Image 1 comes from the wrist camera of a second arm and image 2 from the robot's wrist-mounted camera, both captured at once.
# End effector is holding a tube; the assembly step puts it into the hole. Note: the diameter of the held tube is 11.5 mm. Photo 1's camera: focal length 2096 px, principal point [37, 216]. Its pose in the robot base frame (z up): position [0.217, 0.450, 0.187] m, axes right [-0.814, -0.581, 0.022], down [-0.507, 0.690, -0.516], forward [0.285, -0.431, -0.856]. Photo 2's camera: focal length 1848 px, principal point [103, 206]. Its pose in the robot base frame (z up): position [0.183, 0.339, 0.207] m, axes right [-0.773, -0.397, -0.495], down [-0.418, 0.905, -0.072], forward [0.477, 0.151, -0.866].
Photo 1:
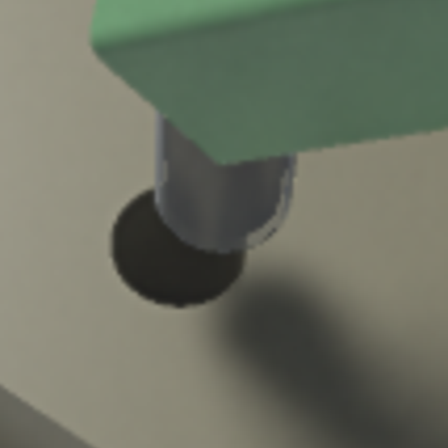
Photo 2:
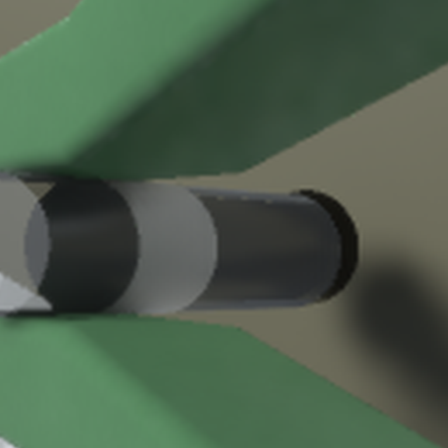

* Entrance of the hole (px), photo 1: [178, 244]
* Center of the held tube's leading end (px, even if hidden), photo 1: [222, 198]
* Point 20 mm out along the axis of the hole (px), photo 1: [186, 133]
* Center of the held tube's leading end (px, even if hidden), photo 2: [293, 251]
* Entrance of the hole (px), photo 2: [306, 247]
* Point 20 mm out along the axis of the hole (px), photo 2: [216, 252]
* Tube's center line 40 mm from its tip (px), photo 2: [70, 246]
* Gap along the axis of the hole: 10 mm
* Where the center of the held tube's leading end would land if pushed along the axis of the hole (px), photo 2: [336, 248]
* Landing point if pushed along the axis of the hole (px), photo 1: [217, 251]
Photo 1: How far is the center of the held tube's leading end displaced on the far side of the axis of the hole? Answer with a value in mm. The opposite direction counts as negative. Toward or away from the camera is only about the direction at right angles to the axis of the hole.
0
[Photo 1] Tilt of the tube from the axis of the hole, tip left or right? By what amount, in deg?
Right, 1.1 degrees
